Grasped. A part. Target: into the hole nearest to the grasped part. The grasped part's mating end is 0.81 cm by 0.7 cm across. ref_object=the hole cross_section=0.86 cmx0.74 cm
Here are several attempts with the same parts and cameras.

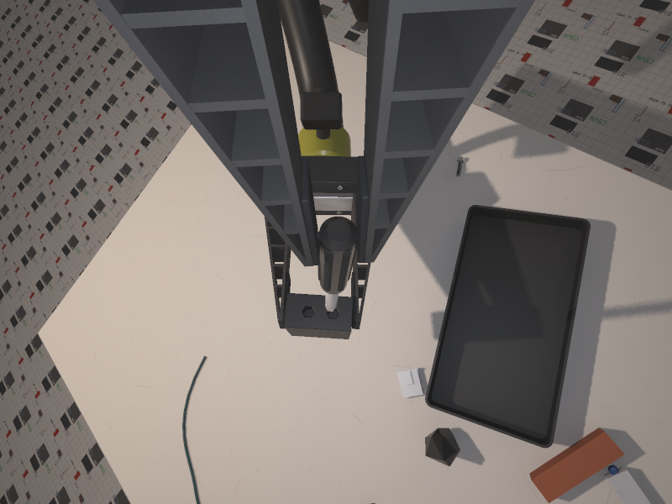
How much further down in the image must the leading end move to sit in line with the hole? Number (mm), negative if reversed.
0.2
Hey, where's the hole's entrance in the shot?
(333, 313)
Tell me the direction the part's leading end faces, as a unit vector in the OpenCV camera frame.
[-0.05, 0.37, 0.93]

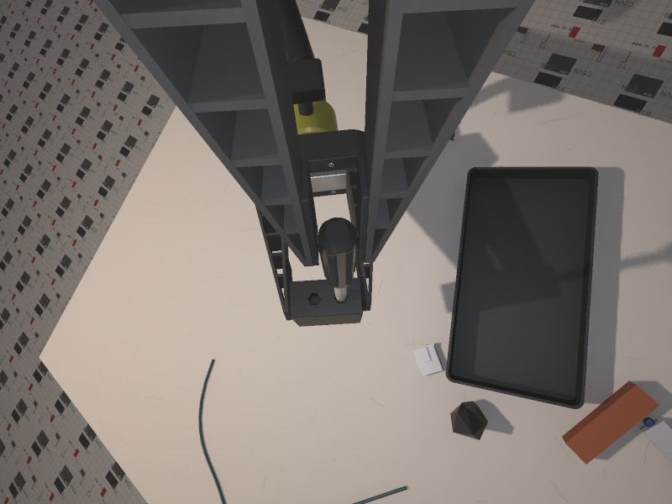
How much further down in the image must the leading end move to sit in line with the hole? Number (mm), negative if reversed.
0.0
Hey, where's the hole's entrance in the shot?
(341, 296)
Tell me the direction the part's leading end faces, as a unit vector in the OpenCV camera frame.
[0.01, 0.31, 0.95]

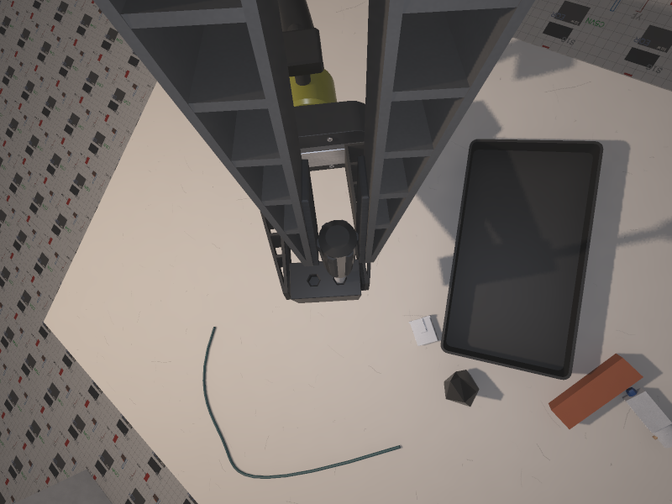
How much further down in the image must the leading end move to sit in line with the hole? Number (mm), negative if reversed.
0.0
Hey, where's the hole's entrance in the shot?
(340, 278)
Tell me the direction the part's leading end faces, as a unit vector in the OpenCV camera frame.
[0.01, 0.20, 0.98]
